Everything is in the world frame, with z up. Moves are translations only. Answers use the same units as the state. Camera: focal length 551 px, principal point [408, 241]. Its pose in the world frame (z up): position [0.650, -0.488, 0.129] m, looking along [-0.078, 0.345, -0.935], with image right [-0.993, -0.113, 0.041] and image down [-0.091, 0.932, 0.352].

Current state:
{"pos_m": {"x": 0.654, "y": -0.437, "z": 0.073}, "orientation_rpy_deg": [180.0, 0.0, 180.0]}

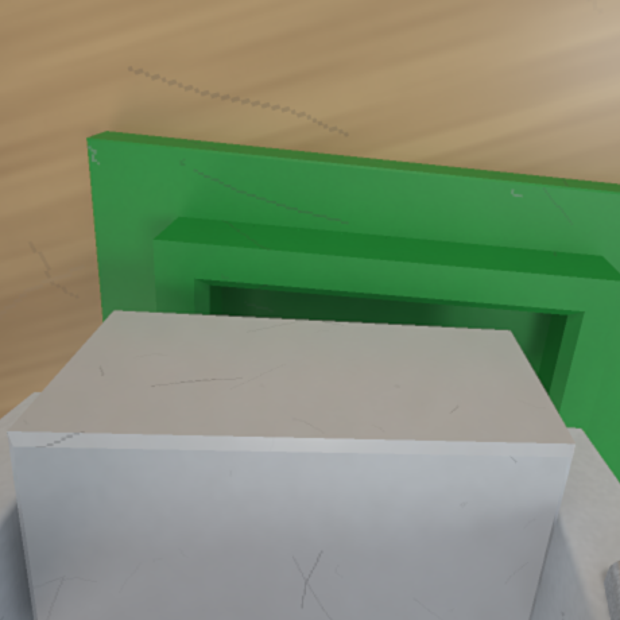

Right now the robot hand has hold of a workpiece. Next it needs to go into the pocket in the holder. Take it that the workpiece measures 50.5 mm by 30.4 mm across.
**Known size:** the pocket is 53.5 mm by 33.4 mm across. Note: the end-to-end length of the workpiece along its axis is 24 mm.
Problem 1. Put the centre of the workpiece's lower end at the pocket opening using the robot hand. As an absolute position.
{"x": 0.644, "y": -0.434, "z": 0.065}

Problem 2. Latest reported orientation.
[180.0, 0.0, 180.0]
